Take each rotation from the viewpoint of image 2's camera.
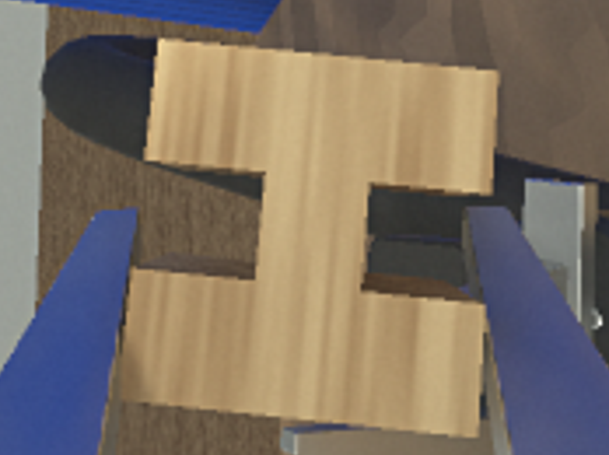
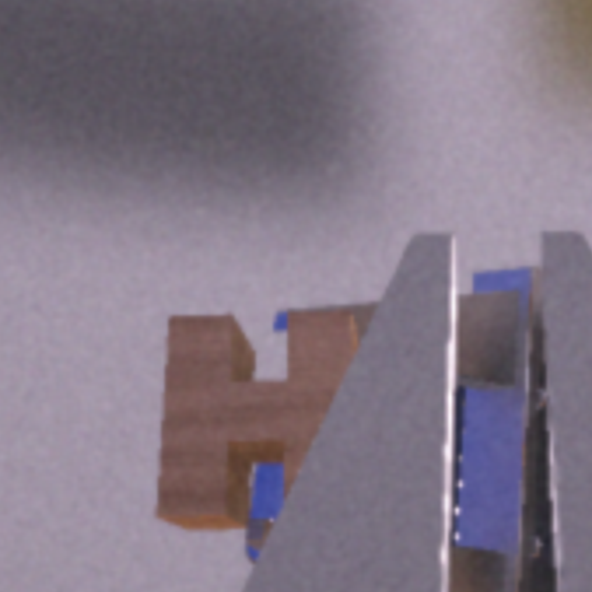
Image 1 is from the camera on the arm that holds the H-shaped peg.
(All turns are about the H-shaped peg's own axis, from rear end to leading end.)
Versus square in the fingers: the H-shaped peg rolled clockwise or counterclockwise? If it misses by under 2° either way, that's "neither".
Counterclockwise
